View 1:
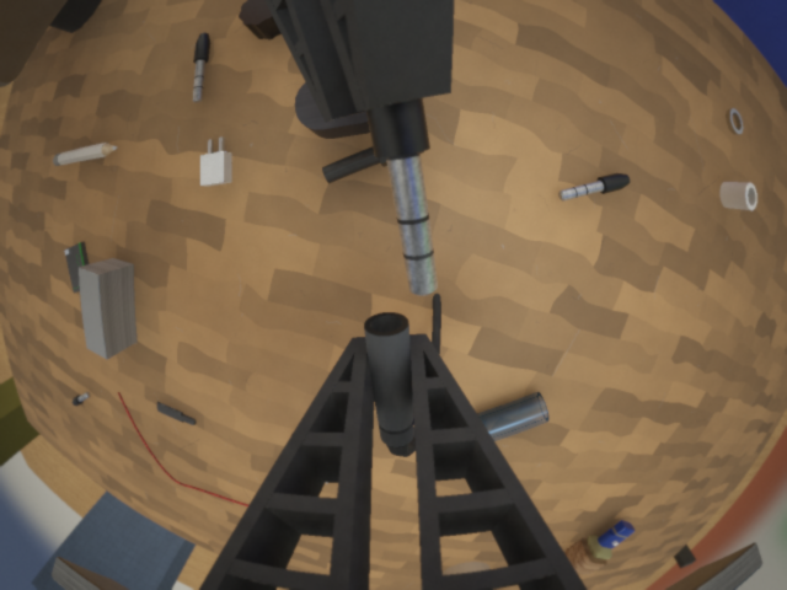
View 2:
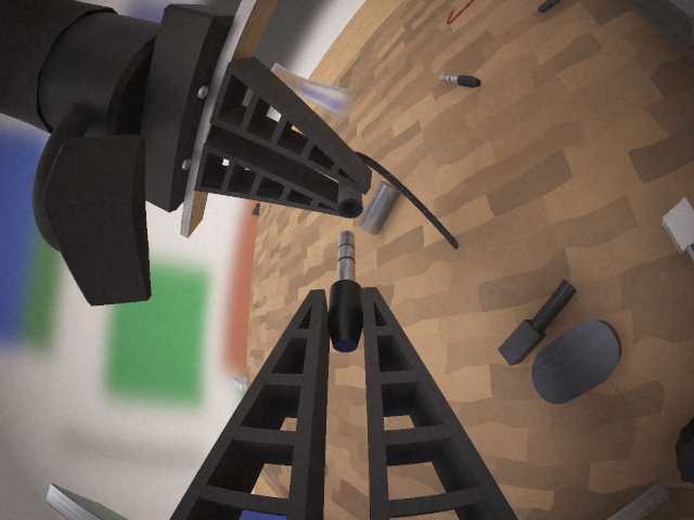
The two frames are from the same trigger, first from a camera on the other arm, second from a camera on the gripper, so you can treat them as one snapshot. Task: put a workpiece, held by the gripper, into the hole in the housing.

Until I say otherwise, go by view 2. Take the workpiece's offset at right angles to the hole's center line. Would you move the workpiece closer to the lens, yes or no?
Yes
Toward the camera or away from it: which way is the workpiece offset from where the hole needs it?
Away
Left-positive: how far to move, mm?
-2 mm
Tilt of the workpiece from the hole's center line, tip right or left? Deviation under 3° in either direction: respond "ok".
ok
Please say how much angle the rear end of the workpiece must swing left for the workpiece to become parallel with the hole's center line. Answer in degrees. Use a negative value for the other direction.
-1
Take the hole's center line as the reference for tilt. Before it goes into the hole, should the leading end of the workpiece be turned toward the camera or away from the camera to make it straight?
toward
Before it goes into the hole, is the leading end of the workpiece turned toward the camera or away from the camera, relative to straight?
away
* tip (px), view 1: x=423, y=290
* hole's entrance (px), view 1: x=386, y=323
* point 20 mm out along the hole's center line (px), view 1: x=378, y=235
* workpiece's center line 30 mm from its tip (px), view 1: x=402, y=152
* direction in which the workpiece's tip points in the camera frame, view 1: [0.17, 0.84, 0.51]
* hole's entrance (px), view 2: x=350, y=208
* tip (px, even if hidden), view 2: x=346, y=235
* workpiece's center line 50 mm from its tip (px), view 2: x=345, y=343
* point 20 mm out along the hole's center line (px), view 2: x=351, y=244
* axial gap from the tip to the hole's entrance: 6 mm
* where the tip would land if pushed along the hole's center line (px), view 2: x=346, y=226
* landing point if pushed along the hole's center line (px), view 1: x=424, y=314
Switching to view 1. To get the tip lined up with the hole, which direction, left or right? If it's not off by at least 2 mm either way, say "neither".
left
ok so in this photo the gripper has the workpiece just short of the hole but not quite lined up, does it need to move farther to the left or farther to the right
farther to the left
